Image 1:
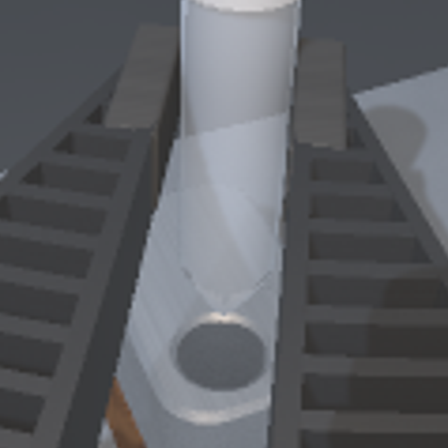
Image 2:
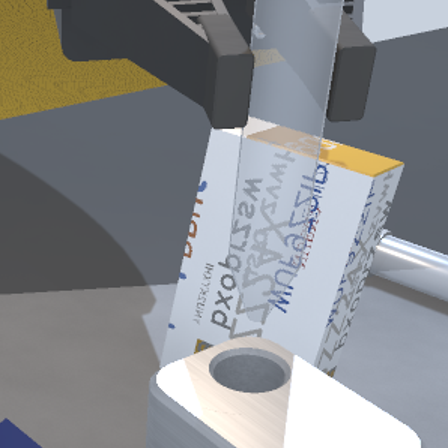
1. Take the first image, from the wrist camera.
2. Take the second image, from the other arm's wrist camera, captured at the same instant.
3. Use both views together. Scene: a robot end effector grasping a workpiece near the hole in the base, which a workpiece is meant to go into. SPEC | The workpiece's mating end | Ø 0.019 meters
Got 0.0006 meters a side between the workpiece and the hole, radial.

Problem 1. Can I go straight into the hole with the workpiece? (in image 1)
Yes. It's lined up and straight, so guide it straight in.

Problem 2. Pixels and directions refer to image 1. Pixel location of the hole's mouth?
(221, 351)

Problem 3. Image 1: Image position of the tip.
(224, 306)

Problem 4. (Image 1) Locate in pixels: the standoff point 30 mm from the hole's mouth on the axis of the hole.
(226, 273)

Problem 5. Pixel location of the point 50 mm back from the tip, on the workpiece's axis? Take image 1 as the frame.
(233, 143)

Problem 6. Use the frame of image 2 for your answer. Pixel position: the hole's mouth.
(249, 369)

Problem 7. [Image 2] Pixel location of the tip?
(256, 317)

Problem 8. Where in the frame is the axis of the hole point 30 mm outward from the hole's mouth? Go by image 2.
(262, 276)

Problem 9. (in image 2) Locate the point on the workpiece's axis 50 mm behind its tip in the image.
(280, 139)

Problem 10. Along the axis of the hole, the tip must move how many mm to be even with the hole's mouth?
17.5 mm

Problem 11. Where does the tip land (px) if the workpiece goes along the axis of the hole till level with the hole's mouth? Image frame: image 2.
(249, 370)

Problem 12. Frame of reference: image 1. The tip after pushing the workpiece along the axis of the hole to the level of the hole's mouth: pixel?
(221, 350)
